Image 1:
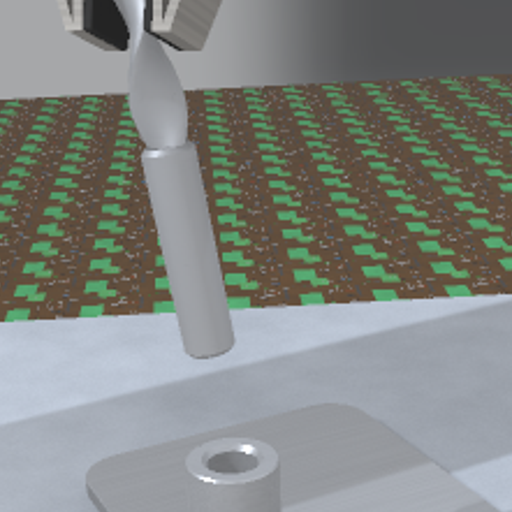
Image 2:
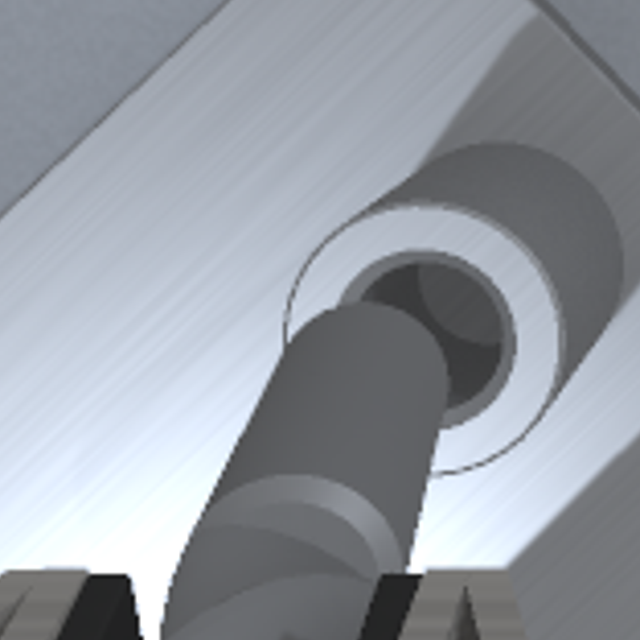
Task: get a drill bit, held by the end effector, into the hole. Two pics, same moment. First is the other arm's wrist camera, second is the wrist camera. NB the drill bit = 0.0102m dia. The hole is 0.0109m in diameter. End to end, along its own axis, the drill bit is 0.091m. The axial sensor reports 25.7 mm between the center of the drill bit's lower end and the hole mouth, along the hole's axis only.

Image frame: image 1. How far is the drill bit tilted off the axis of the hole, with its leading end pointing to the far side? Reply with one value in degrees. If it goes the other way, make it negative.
-3
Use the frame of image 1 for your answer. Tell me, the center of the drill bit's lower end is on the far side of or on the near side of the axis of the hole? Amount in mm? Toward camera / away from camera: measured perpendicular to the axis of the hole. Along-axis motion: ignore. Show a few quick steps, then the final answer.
Image 1: leading end at (211, 350), hole at (232, 458)
Image 2: leading end at (364, 380), hole at (423, 340)
Let g be the gap along the axis, d the offset away from image 1's camera, and s the offset to the right in image 1
s ≈ -3.2 mm
In image 1 it looks 21.4 mm out along the axis: 0.88 g + 0.48 d = 21.4
In image 2 it looks -0.8 mm across the axis (down is positive): 0.9 d - 0.43 s = -0.8
Solving: g = 25.6 mm, d = -2.4 mm
Answer: Near side, 2.4 mm
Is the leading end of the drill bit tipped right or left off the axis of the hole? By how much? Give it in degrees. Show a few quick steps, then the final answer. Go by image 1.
Leading end at (211, 350)
50 mm back along its center line: (155, 94)
If it were straight, that would be at (196, 91)
The difference has a component of 41.6 px left
At about 5.6 px/mm, that's 41.6 / 5.6 = 7.4 mm
Its rear end leans asin(7.4 / 50) = 9° that way, so its leading end points right
Answer: Right, 9 degrees
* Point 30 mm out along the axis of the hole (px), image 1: (225, 325)
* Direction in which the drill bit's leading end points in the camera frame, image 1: [0.19, 0.89, 0.40]
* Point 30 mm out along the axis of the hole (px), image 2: (310, 453)
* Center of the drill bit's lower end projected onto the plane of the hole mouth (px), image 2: (453, 294)
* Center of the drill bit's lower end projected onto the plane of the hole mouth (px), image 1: (217, 464)
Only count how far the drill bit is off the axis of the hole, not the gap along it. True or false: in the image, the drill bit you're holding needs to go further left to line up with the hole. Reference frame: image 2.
True
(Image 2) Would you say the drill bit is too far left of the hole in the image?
No
